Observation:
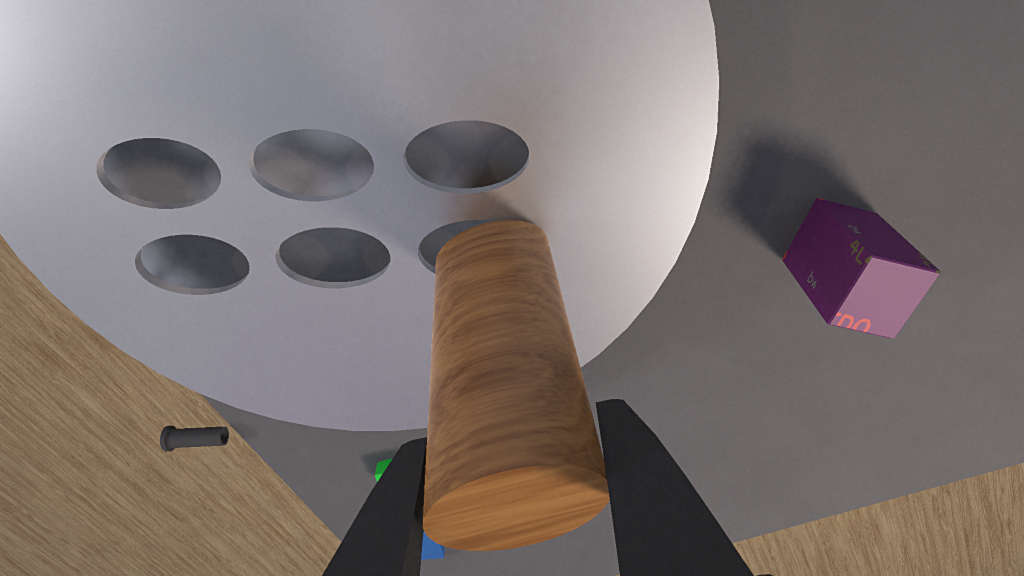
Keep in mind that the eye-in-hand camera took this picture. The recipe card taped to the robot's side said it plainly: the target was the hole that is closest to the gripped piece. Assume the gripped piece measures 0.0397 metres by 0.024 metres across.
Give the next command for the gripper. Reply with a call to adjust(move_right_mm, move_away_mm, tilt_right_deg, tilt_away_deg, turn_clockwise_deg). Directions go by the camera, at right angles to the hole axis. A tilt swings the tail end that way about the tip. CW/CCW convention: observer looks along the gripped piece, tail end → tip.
adjust(-5.6, 0.6, -4, 0, 13)
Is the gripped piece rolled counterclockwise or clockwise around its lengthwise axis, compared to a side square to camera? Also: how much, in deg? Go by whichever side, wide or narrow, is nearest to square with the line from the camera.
Counterclockwise, 12°
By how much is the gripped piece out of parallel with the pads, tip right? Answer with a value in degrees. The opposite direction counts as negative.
-4
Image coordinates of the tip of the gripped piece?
(491, 253)
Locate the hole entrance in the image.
(475, 251)
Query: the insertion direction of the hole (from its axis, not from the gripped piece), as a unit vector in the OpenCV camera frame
[0.00, -0.53, 0.85]
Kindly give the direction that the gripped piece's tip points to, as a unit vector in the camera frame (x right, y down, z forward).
[-0.07, -0.53, 0.84]
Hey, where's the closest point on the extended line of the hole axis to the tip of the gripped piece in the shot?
(475, 253)
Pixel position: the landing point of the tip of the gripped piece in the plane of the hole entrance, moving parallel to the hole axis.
(491, 251)
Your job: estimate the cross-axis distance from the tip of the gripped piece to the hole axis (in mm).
5.6 mm
